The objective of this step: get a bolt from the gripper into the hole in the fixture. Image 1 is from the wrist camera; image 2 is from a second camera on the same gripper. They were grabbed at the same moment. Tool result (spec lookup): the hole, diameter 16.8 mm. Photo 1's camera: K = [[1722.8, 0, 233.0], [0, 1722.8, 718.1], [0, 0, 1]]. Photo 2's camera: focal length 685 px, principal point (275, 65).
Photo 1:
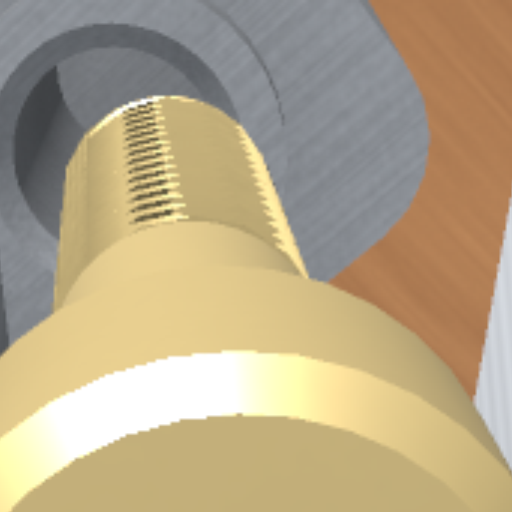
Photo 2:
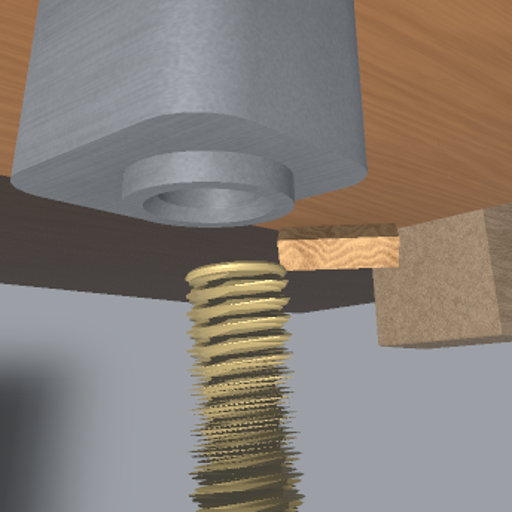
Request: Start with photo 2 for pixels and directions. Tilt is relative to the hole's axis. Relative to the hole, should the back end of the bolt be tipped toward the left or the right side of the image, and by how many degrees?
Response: Toward the left side, 3 degrees

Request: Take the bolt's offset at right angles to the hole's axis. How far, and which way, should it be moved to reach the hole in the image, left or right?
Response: 5 mm left
